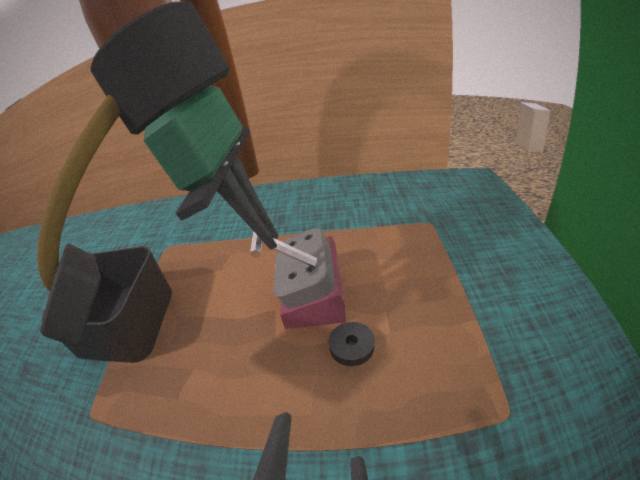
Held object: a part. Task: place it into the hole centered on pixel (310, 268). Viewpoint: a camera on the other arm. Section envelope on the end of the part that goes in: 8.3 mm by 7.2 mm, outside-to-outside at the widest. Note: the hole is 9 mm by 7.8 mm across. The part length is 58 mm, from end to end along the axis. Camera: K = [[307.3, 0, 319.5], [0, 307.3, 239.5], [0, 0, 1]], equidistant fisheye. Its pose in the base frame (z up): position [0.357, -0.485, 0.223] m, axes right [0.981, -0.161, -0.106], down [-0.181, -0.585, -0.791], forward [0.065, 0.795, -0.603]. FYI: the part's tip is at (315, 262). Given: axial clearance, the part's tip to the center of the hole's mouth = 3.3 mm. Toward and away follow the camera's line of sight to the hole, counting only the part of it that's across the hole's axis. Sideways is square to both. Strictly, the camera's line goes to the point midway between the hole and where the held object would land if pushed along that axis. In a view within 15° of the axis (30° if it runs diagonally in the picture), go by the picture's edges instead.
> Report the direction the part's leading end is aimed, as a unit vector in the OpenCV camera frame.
[0.81, 0.40, 0.43]

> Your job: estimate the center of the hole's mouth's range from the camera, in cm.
25.7 cm

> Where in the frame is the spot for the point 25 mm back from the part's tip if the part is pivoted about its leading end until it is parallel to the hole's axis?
(301, 241)

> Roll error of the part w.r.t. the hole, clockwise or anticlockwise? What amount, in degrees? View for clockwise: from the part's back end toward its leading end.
Hard to tell from this view: probably between 20° clockwise and 19° anticlockwise. A closer look or another angle would help.

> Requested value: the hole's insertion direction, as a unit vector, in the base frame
[0.32, -0.03, -0.95]

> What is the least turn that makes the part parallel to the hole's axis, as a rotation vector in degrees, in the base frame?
[0, 30, -1]

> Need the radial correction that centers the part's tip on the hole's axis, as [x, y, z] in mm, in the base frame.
[-5.9, 0.1, -2.0]

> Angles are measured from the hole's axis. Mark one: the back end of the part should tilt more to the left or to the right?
right

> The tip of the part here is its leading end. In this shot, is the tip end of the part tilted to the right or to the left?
It's tilted to the right.

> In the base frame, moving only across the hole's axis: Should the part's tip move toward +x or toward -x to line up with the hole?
-x

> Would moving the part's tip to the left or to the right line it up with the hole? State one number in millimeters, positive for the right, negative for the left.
-6

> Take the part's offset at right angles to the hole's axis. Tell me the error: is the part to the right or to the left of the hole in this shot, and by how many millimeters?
To the right, 6 millimeters
